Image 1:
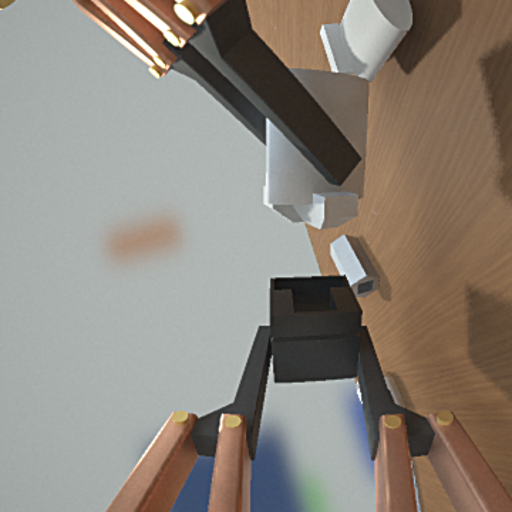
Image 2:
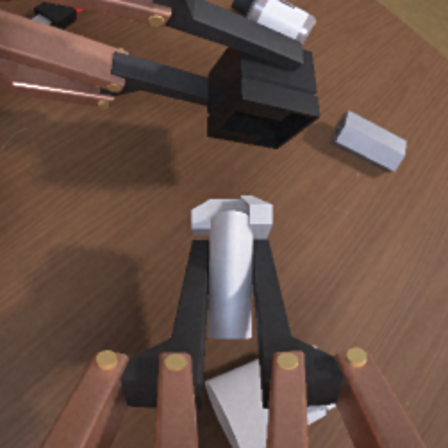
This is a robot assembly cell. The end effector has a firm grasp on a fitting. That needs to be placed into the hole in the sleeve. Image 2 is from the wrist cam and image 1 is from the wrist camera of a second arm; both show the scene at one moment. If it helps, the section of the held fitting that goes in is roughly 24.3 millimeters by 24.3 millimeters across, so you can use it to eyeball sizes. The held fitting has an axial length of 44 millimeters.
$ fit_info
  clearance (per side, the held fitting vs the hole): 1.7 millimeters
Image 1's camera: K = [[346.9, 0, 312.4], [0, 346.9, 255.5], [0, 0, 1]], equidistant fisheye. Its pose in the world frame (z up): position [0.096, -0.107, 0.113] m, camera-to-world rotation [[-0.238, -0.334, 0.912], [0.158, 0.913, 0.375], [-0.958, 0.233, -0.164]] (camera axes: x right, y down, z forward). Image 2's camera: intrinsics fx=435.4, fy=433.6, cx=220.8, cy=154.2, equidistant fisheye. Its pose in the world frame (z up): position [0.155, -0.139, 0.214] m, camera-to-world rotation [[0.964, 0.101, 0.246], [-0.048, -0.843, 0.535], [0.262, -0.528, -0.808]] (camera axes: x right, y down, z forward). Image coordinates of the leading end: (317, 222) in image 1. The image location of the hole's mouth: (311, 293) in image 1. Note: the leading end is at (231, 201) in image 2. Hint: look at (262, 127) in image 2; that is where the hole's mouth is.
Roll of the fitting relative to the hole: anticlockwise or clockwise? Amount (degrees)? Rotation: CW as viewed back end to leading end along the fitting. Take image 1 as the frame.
Anticlockwise, 25°
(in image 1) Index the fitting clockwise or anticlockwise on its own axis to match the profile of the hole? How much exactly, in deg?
Clockwise, 25°
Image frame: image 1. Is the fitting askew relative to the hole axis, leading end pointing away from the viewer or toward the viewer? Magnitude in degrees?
0°
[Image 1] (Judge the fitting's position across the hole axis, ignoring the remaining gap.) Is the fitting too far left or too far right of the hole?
right
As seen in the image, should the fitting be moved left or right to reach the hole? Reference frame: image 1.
Left
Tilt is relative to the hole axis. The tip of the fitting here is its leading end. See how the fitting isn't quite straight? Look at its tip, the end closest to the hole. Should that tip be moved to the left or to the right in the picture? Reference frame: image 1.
Right
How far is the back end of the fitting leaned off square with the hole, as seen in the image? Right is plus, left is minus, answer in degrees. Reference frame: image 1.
2°
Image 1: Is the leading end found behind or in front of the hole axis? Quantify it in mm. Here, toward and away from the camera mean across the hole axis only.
In front, 12.4 mm
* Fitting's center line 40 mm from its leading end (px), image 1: (321, 87)
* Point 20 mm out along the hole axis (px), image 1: (311, 240)
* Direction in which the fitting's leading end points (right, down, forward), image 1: [-0.03, 0.94, 0.35]
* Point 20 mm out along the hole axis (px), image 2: (264, 178)
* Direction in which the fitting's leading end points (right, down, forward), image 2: [0.02, -0.93, 0.38]
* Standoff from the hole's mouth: 29.5 mm
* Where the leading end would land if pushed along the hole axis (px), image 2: (230, 121)
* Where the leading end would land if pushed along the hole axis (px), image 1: (316, 309)
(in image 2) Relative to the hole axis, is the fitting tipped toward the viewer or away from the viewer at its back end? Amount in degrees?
Away, 1°
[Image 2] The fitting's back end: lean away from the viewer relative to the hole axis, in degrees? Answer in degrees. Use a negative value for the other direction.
1
